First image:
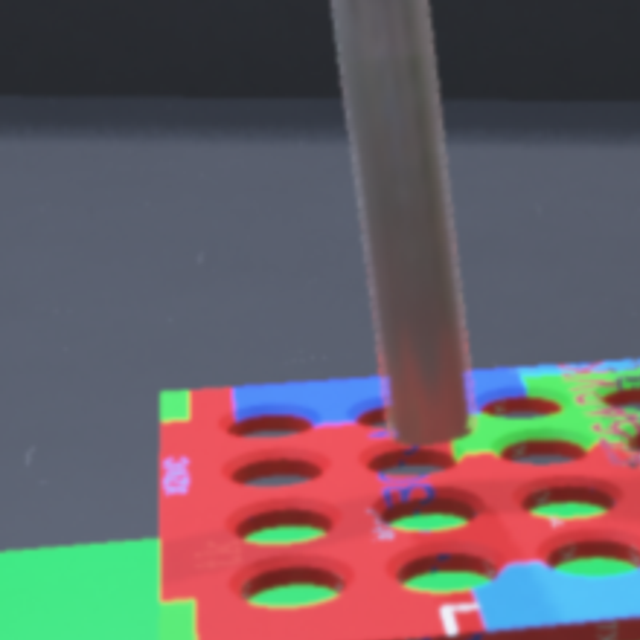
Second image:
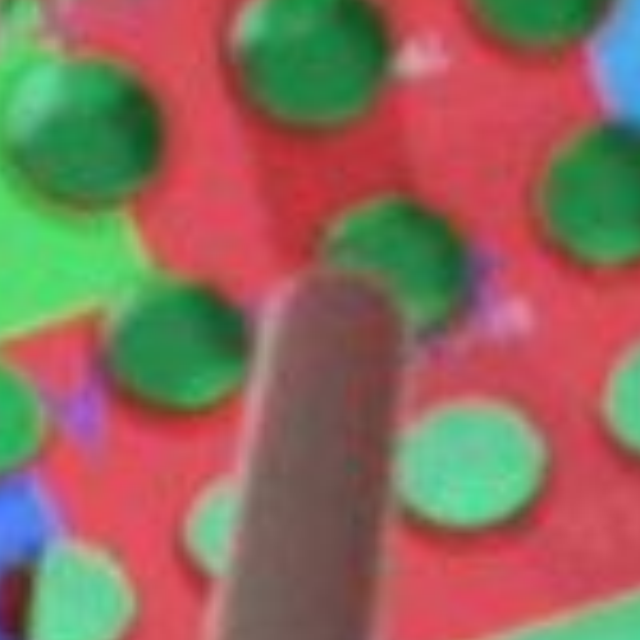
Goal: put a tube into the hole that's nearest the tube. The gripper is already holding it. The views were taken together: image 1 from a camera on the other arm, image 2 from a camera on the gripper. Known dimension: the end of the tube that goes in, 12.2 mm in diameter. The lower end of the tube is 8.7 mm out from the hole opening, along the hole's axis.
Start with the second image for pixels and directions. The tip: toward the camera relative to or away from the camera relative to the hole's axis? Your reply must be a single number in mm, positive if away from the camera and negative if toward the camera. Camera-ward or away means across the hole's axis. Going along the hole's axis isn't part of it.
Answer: -0.5
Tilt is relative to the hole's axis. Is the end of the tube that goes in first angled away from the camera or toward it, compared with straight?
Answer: toward
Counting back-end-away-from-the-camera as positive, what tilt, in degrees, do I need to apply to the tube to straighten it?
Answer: -5 degrees
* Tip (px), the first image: [433, 435]
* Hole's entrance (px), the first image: [428, 507]
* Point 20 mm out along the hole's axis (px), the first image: [421, 368]
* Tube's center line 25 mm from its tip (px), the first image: [411, 254]
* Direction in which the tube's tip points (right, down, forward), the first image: [0.09, 0.95, 0.29]
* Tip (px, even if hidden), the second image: [343, 320]
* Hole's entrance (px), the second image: [396, 277]
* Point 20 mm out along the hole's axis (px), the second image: [407, 380]
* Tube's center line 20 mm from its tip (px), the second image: [322, 454]
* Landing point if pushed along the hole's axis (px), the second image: [339, 277]
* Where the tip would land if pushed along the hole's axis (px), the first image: [436, 494]
